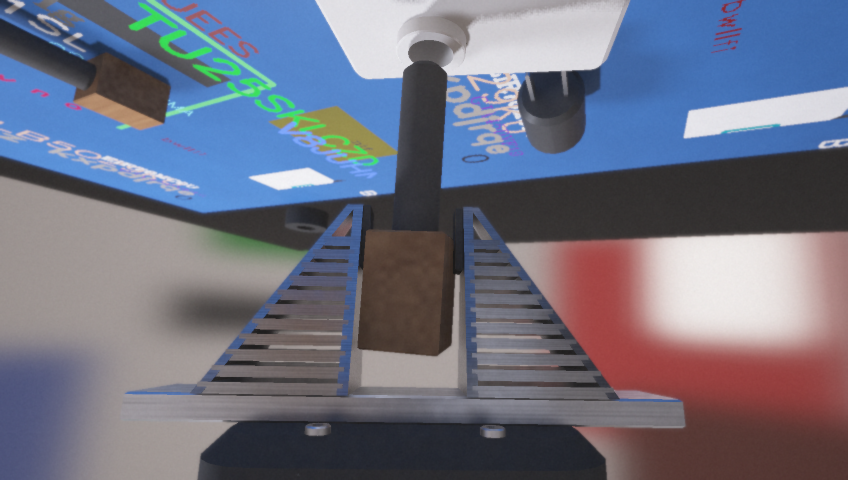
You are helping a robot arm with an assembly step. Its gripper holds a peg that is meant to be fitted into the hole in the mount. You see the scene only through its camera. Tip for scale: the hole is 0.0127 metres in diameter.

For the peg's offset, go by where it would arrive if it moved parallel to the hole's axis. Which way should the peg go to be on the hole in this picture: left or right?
right
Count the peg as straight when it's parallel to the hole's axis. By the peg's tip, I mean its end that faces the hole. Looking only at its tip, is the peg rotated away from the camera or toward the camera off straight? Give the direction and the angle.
Toward the camera, 5°
